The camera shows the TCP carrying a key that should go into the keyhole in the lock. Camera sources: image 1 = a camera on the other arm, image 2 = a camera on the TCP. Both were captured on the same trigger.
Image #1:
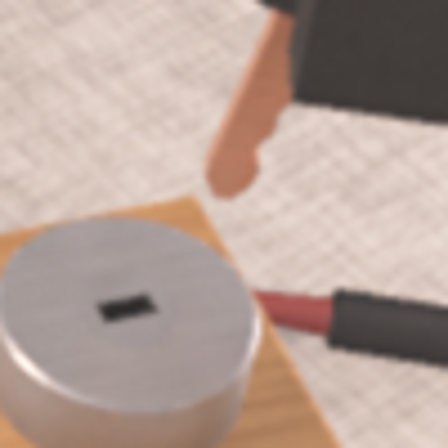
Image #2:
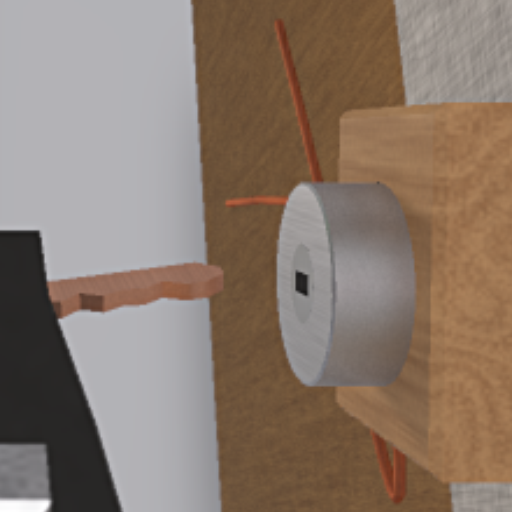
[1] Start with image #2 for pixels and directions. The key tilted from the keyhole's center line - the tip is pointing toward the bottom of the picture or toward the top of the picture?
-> Up
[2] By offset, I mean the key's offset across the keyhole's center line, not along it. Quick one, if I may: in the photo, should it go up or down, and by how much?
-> Down, 1 mm
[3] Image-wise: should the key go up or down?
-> Down
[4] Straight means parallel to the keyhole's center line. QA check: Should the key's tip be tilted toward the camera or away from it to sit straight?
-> The tip should be tilted 6° toward the camera.
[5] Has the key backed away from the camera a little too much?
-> No
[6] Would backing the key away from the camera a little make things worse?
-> No
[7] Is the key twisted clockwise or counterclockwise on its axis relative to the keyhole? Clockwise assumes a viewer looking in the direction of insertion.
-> Clockwise
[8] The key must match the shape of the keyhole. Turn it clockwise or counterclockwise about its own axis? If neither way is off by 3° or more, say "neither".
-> Counterclockwise
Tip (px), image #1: (222, 190)
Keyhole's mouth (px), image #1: (127, 308)
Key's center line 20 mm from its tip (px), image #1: (276, 75)
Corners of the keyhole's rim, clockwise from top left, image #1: (94, 304), (148, 292), (159, 312), (105, 324)
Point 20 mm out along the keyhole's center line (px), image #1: (148, 189)
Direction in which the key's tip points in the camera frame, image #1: [-0.20, 0.66, 0.72]
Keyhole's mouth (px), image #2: (302, 283)
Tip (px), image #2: (221, 278)
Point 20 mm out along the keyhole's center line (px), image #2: (173, 283)
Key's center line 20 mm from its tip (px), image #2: (88, 295)
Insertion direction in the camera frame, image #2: [1.00, 0.00, 0.00]
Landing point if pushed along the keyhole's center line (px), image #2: (323, 278)
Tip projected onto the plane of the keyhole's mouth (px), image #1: (203, 278)
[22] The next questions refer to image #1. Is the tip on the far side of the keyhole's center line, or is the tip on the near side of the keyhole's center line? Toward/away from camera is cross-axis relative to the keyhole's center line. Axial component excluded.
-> Far side
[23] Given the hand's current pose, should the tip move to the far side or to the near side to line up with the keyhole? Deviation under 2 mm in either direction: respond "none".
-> Near side
